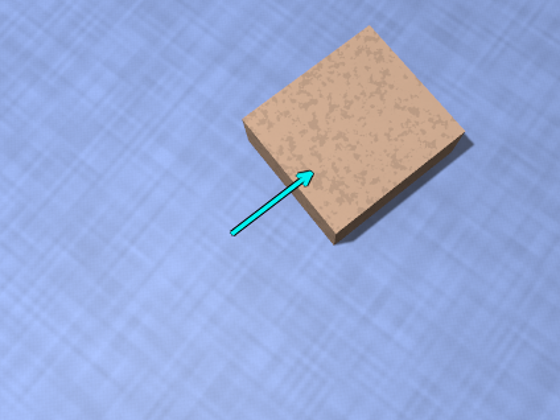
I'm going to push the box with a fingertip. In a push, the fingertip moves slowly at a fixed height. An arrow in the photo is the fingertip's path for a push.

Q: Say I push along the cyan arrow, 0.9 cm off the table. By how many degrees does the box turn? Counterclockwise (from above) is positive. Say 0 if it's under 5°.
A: 0

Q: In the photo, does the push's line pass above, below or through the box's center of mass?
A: Through it

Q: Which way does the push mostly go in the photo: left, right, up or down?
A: right
